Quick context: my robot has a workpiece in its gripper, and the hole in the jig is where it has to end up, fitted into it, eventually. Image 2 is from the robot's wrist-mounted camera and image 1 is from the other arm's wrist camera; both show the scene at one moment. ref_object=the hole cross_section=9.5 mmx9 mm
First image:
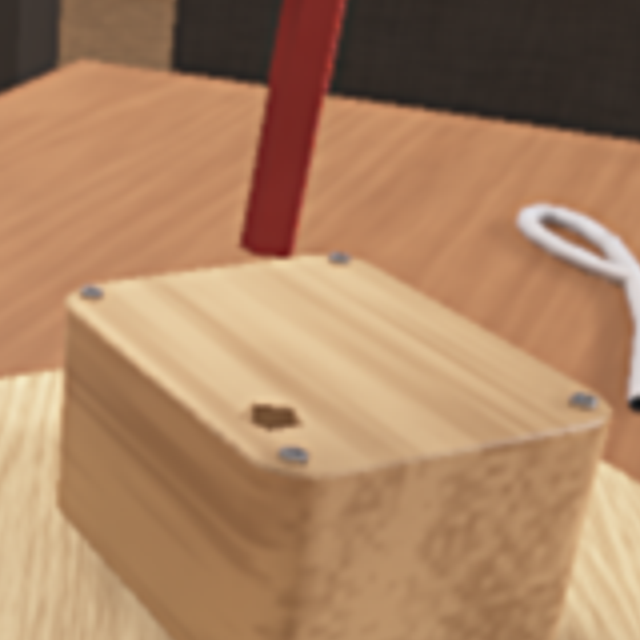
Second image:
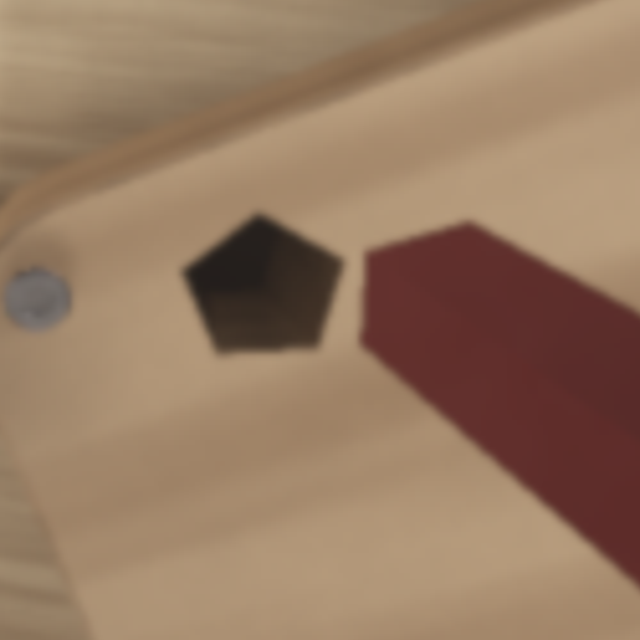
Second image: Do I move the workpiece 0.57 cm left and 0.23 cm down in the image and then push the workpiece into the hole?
Not yet. Swing the workpiece's tail end 6 degrees left and 5 degrees up in the image, pivoting on its leading end. Roll it 23 degrees counterclockwise, as seen from its tail end. Then make that move, and push it straight in.
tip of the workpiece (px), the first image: (267, 252)
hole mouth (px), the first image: (271, 416)
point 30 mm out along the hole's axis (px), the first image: (296, 220)
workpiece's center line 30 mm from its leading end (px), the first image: (309, 36)
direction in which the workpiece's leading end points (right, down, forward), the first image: [-0.11, 0.93, 0.36]
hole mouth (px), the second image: (263, 289)
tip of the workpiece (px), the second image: (435, 297)
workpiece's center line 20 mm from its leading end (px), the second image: (576, 395)
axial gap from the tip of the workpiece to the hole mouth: 2.32 cm
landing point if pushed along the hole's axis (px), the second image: (368, 255)
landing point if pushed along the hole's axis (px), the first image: (250, 399)

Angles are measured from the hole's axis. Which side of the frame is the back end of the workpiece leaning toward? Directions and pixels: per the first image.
Right

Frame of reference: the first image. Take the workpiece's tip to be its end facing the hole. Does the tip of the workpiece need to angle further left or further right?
Further right
